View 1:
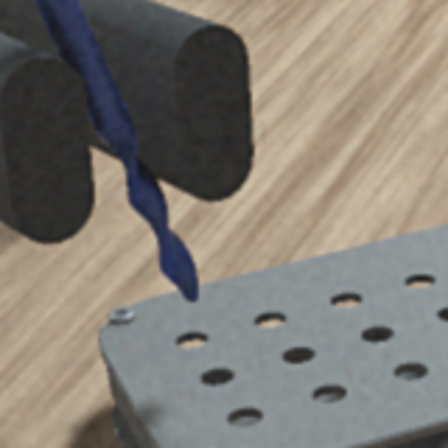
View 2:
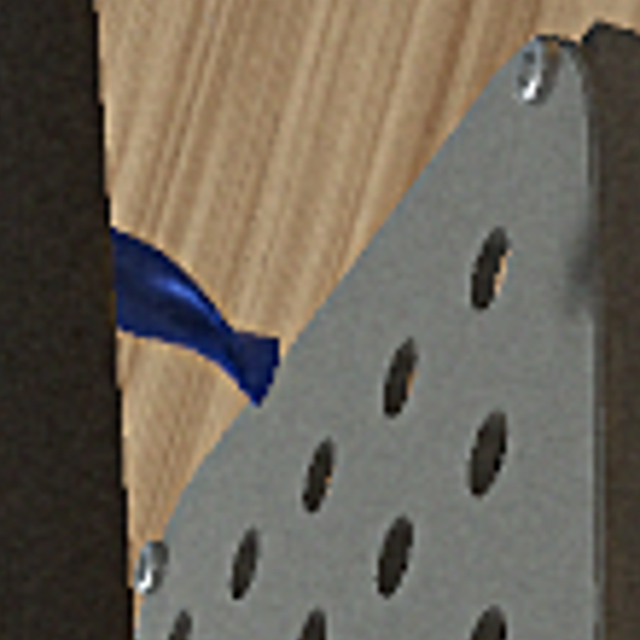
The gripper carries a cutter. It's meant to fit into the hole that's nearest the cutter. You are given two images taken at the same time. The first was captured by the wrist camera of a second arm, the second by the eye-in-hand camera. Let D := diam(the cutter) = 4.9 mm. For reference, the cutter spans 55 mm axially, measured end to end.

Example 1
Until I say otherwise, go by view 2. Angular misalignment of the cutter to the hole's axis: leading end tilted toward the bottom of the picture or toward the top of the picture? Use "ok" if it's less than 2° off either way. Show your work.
Leading end at (265, 372)
10 mm back along its center line: (119, 278)
If it were straight, that would be at (92, 326)
The difference has a component of 52.9 px toward the top of the picture
At about 18.84 px/mm, that's 52.9 / 18.84 = 2.8 mm
Its rear end leans asin(2.8 / 10) = 16° that way, so its leading end points toward the bottom of the picture
Answer: down
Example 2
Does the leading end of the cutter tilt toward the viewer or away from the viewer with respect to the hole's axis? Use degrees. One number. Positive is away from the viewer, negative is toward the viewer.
+7
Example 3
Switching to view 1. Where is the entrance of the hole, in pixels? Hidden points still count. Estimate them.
(217, 376)
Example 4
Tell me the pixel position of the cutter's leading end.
(189, 292)
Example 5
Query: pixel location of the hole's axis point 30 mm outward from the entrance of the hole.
(190, 187)
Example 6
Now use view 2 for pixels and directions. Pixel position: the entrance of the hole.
(487, 453)
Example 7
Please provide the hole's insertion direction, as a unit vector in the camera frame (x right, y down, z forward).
[0.95, 0.28, 0.14]
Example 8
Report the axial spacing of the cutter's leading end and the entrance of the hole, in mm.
14.3
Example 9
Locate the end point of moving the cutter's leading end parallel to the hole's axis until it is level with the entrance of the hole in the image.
(505, 434)
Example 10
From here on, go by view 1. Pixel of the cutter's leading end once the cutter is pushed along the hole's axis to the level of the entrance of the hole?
(202, 380)
